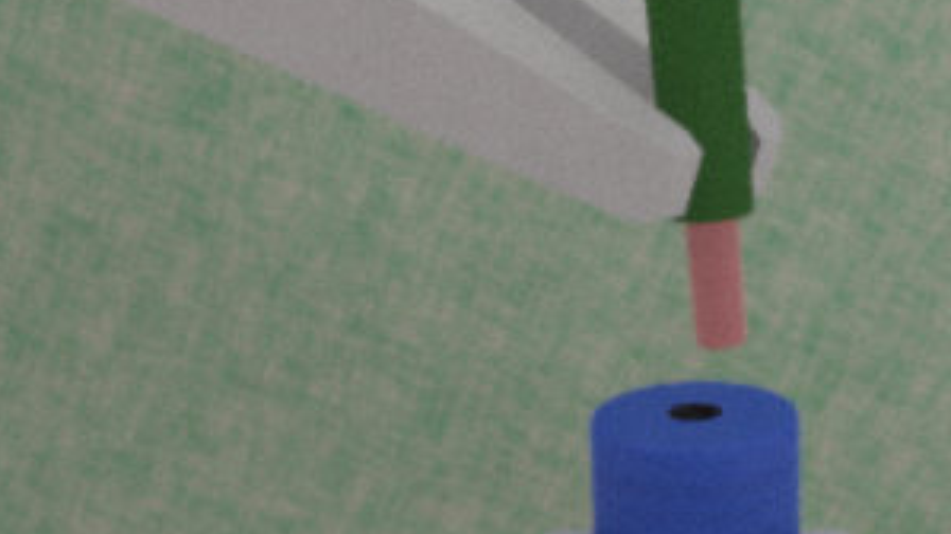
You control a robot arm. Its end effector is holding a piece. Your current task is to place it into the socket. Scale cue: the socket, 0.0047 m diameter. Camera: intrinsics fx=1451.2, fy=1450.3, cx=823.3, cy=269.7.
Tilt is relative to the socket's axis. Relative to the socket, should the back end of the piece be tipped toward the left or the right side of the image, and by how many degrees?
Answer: Toward the right side, 4 degrees
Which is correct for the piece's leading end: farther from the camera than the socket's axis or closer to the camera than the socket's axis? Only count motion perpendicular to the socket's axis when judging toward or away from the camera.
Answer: Closer
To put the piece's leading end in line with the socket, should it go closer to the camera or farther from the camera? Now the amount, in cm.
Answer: Farther, 0.80 cm
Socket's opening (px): (694, 411)
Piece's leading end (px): (721, 341)
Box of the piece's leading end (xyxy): [695, 334, 747, 349]
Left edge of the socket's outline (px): (667, 412)
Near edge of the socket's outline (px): (694, 421)
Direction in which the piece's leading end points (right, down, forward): [0.06, 0.97, 0.25]
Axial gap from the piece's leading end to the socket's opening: 0.85 cm
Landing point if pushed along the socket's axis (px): (723, 443)
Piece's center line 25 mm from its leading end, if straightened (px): (715, 18)
